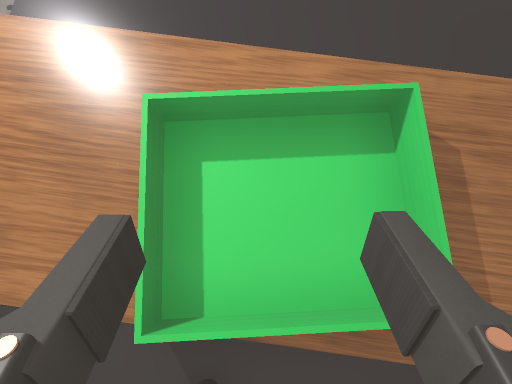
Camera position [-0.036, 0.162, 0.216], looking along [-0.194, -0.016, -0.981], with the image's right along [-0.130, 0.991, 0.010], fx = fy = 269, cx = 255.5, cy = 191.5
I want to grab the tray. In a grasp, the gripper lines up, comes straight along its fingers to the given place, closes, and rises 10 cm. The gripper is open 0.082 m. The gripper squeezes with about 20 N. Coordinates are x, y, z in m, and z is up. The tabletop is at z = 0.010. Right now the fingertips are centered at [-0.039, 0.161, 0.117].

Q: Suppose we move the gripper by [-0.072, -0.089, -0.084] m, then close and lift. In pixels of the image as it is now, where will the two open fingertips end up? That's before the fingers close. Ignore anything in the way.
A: [87, 125] and [201, 124]

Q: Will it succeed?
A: Yes.

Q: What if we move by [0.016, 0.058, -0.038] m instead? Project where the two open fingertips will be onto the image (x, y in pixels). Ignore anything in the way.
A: [283, 290] and [450, 288]

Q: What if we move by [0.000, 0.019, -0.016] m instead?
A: [199, 246] and [394, 243]

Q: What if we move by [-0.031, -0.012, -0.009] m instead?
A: [136, 160] and [332, 158]

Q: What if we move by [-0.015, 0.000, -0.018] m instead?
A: [164, 204] and [350, 202]
